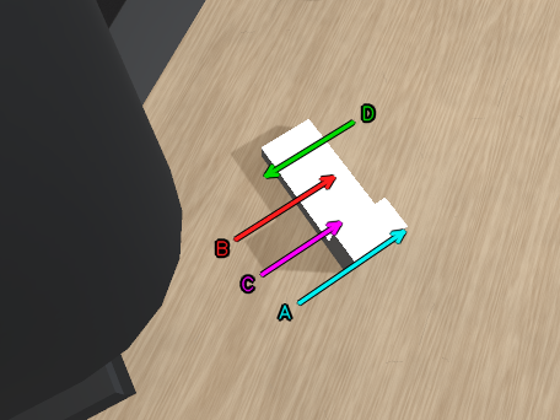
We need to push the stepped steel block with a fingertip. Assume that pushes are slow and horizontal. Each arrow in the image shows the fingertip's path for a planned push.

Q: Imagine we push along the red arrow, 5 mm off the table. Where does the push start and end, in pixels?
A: From [236, 239] to [332, 177]

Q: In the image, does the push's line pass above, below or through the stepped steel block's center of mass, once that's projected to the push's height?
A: Above it

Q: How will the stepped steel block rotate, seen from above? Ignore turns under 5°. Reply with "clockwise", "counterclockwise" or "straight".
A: clockwise
